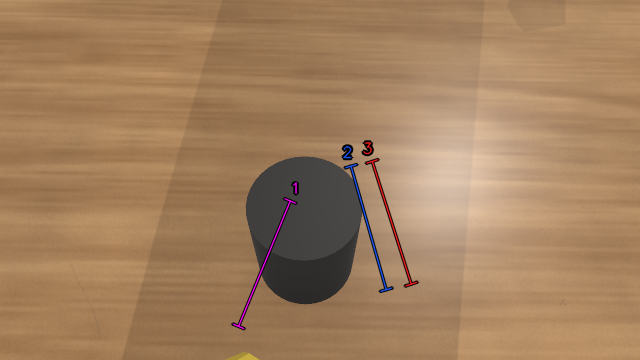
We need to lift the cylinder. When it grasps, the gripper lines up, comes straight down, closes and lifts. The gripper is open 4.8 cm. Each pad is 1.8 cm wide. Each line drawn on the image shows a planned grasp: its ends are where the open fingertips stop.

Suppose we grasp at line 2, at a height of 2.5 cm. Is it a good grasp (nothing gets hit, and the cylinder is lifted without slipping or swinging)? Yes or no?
No
